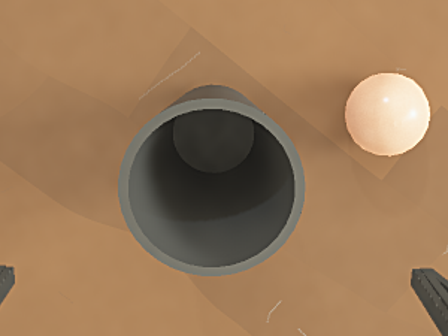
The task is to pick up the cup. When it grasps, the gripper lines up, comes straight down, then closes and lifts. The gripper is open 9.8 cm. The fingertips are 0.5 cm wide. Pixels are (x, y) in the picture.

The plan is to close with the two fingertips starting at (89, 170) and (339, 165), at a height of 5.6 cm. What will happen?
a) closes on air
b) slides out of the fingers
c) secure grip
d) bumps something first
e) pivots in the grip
c
